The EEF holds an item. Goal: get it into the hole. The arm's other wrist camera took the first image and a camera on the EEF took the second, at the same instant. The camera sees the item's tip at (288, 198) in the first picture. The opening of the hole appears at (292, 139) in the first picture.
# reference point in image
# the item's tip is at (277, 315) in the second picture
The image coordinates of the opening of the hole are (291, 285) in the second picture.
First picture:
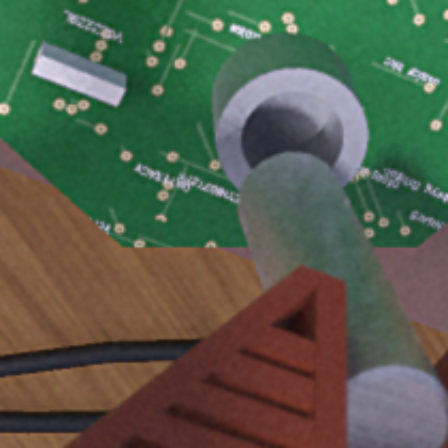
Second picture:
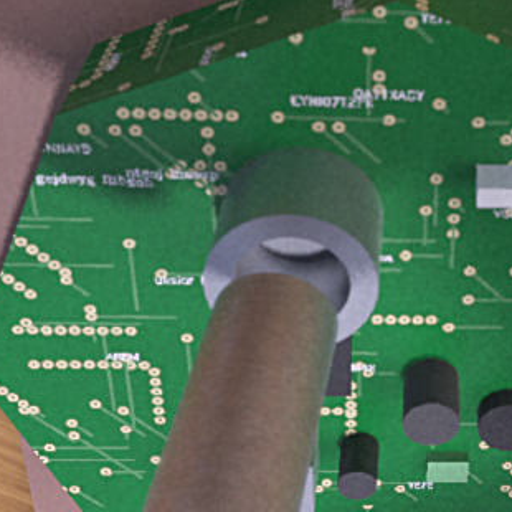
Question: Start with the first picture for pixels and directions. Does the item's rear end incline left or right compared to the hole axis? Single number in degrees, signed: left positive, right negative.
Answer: -5

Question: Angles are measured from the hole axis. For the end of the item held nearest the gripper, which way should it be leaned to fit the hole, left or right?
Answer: left

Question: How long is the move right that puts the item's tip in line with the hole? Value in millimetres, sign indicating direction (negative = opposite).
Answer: 2

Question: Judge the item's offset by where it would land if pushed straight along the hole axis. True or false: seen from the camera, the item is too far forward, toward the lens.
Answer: False

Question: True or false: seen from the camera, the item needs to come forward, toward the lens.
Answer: True

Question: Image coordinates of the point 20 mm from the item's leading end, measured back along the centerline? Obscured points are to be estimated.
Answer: (325, 285)

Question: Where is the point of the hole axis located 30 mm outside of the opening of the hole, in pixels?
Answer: (321, 265)

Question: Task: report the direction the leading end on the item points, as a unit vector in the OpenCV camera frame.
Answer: [-0.22, -0.35, 0.91]

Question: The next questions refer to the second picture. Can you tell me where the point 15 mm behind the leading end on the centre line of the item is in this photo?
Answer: (241, 442)

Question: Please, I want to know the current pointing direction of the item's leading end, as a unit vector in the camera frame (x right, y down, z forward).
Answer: [0.01, -0.55, 0.84]

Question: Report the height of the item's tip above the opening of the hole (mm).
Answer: 9

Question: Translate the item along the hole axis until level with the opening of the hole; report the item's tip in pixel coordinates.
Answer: (287, 257)

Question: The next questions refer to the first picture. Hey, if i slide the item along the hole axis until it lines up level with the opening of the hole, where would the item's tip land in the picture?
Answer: (282, 165)

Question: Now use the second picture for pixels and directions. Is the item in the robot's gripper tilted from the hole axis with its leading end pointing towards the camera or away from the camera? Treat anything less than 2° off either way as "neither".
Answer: towards

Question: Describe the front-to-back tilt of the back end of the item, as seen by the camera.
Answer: Leaning away from the camera
